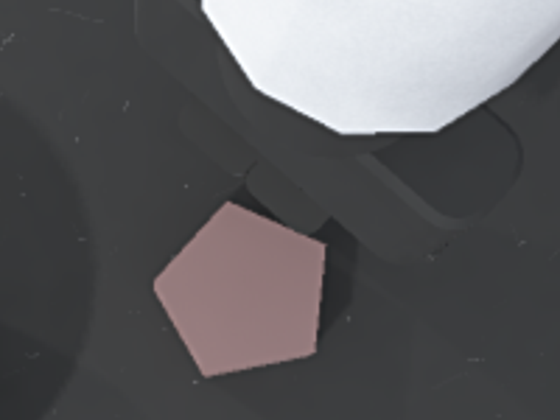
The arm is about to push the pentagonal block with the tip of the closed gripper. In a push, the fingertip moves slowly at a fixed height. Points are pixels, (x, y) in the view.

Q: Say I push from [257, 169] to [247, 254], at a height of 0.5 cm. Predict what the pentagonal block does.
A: It slides along with almost no turn.

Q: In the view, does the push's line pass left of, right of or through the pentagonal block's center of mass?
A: Through it

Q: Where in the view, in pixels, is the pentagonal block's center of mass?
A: [243, 294]

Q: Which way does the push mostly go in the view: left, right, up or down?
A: down
